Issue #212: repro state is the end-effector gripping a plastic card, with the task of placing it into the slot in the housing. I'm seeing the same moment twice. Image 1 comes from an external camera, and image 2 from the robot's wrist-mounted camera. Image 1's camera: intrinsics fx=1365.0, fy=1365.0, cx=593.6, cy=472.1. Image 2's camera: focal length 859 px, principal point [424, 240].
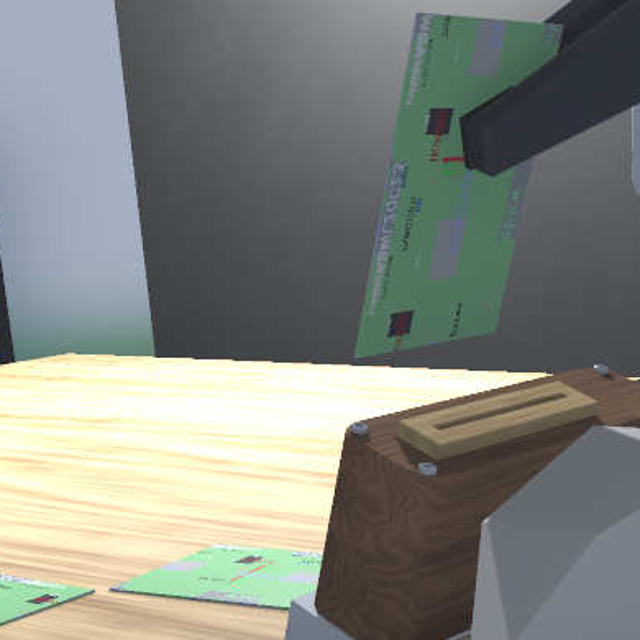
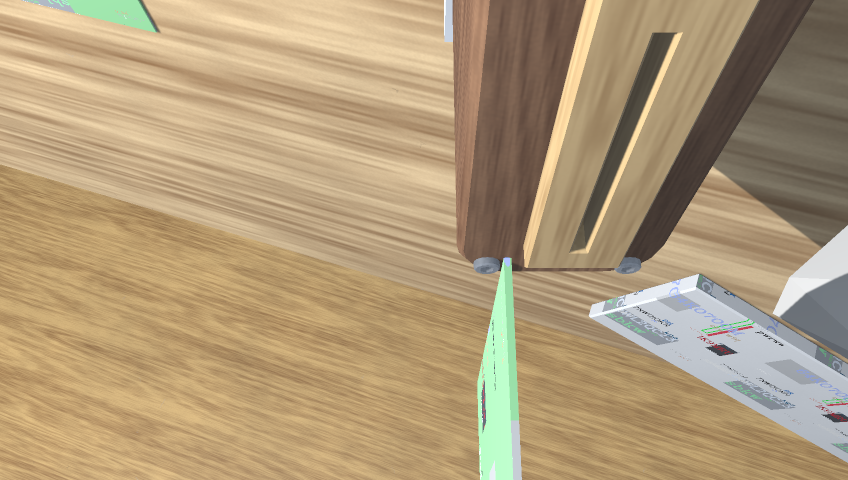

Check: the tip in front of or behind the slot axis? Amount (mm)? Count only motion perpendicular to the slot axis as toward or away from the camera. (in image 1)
In front, 5.7 mm
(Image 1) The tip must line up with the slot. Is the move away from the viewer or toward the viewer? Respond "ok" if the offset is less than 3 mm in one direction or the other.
Away
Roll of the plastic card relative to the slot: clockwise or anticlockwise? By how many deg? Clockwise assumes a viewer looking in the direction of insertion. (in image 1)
0 degrees
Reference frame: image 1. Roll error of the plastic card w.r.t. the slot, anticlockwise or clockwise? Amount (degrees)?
0 degrees
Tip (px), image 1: [428, 344]
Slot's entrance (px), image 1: [504, 410]
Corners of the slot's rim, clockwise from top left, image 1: [433, 425], [561, 392], [567, 396], [439, 429]
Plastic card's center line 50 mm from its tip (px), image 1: [465, 163]
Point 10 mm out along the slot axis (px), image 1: [511, 377]
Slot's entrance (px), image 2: [613, 167]
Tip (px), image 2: [490, 331]
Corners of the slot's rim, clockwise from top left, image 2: [655, 34], [678, 34], [586, 252], [571, 252]
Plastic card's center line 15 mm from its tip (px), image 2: [494, 434]
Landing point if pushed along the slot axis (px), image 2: [487, 230]
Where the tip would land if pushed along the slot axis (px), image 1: [417, 399]
